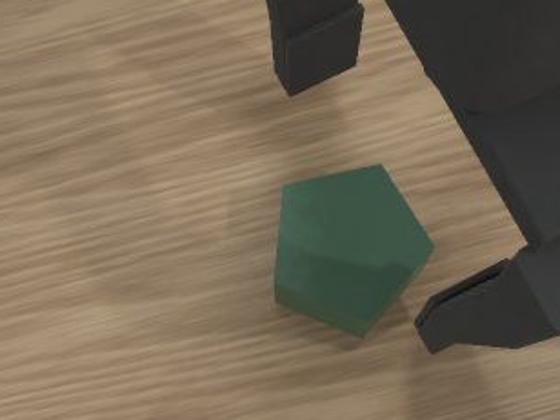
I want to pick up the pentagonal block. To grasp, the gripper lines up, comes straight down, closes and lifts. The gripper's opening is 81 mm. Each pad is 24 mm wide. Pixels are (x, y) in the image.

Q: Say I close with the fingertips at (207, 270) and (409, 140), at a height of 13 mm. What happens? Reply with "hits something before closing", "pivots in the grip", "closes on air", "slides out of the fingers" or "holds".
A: holds
